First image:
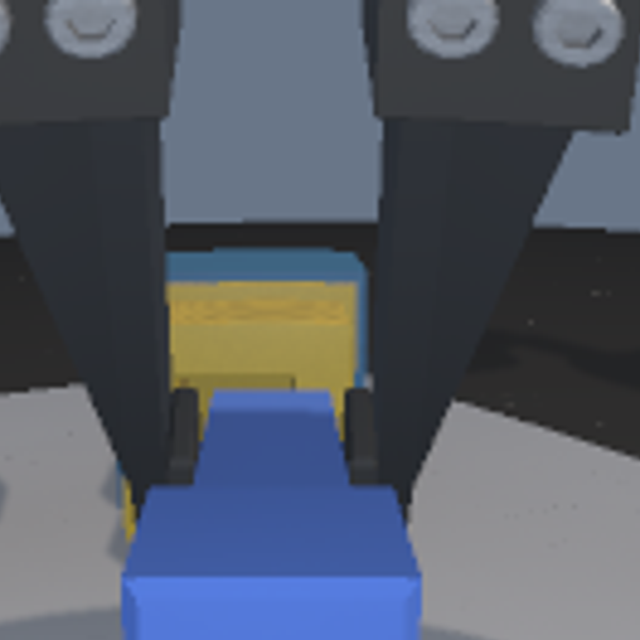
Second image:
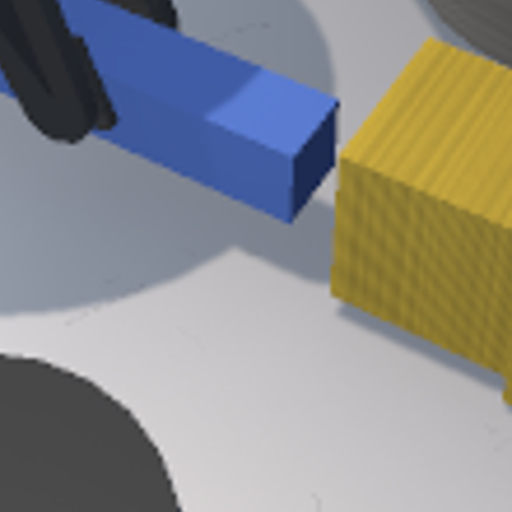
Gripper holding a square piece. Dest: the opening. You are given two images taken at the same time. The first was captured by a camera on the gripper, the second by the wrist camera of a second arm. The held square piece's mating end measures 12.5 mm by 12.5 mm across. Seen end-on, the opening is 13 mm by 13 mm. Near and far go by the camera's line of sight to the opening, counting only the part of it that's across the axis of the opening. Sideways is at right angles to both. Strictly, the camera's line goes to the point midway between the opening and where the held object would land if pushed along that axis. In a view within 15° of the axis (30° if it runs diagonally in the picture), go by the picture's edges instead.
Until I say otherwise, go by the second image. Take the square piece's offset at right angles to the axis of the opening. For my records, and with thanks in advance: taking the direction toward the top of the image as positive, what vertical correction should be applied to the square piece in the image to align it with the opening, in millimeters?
+3.1 mm

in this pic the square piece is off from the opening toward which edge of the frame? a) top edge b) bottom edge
b

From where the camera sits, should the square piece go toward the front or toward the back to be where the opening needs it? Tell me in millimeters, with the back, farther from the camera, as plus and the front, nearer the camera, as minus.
+2.8 mm

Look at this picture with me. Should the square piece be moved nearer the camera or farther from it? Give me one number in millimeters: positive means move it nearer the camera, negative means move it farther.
-2.8 mm
